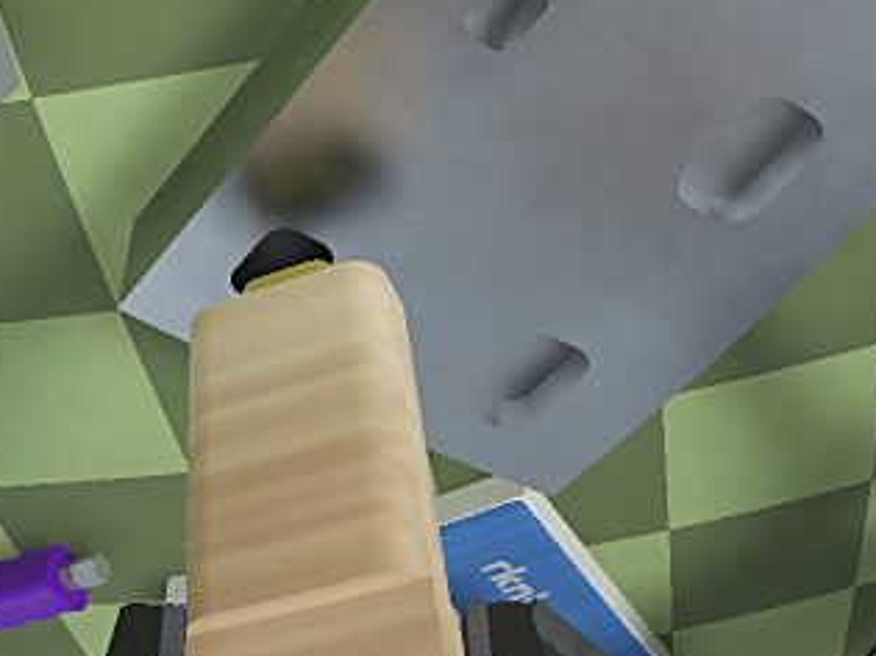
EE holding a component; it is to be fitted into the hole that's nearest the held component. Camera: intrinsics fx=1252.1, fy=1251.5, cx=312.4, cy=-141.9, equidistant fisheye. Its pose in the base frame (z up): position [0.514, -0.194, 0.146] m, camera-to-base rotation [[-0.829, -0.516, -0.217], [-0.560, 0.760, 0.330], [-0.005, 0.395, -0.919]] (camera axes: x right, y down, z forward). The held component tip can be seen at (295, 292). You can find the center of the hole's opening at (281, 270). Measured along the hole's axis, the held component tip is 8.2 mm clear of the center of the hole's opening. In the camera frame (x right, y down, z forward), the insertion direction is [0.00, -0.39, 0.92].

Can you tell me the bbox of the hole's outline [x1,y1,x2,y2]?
[231, 228, 332, 308]

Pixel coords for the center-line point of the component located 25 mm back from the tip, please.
(305, 446)

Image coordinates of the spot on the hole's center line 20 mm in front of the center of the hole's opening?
(277, 381)

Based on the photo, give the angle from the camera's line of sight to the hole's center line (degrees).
42

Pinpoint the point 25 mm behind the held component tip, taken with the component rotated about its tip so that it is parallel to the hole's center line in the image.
(291, 446)

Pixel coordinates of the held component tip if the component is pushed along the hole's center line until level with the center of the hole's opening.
(296, 248)

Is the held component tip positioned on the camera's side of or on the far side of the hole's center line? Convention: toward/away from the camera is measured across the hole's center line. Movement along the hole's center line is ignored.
Camera's side

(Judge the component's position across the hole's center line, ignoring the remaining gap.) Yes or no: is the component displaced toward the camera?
Yes

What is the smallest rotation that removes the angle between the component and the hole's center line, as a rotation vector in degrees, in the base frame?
[-2, 3, 0]

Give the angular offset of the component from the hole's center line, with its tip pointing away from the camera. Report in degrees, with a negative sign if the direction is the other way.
0

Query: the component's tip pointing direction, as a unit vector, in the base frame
[0.05, 0.03, -1.00]

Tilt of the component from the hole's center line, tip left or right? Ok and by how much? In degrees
3° left

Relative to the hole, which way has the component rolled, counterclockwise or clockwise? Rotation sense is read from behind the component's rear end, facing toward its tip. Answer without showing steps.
Clockwise

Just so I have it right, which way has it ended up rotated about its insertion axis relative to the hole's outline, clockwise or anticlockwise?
Clockwise

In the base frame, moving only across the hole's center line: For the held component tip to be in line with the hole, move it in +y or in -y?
+y

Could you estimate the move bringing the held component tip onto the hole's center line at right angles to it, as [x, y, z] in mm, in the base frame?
[-0.5, 4.2, 0.0]
